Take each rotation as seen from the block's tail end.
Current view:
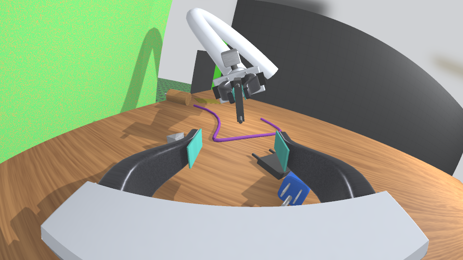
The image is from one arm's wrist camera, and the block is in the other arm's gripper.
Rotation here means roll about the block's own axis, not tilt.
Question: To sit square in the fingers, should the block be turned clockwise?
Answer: yes
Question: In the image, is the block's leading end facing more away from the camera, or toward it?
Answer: toward
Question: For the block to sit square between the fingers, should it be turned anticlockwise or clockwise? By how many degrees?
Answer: 12.6 deg clockwise
